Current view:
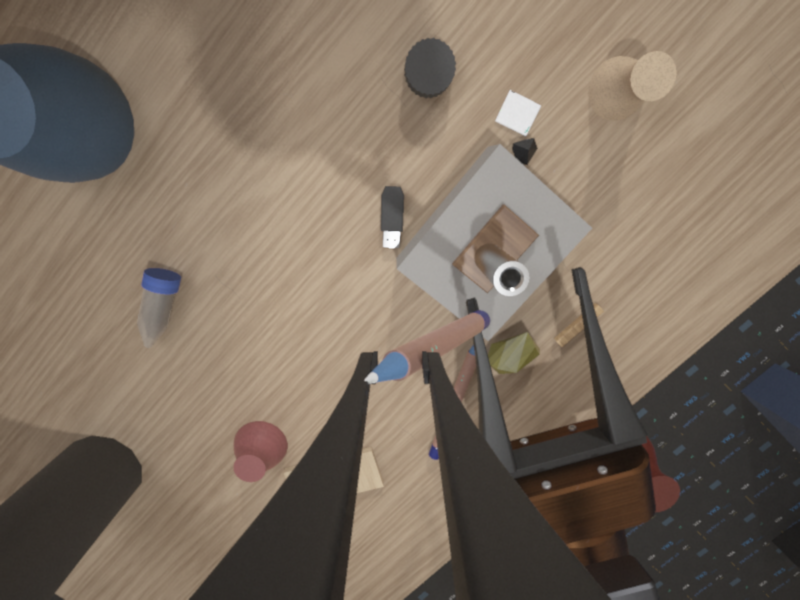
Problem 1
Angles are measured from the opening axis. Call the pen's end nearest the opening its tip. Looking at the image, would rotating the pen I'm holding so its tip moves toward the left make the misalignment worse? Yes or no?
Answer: No
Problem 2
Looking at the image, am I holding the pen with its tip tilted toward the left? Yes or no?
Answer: No
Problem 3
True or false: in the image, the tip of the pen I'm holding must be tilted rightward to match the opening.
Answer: False
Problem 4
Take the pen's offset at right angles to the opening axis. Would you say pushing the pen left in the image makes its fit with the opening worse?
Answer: Yes
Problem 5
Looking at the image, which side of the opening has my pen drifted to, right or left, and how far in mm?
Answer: Left, 17.0 mm
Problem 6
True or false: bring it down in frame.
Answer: False
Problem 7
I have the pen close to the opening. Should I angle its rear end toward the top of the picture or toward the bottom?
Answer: Bottom
